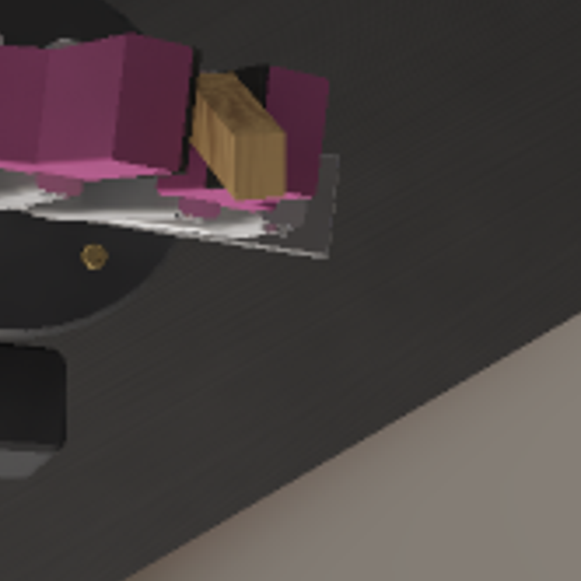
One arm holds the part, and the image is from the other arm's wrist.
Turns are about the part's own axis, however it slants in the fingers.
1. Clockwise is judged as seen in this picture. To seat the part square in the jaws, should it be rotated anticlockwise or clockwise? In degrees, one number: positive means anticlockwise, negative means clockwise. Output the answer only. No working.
-16

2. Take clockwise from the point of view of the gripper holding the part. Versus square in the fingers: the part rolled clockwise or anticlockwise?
Clockwise

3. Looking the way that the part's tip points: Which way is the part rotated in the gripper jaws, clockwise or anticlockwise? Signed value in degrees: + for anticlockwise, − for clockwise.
-16
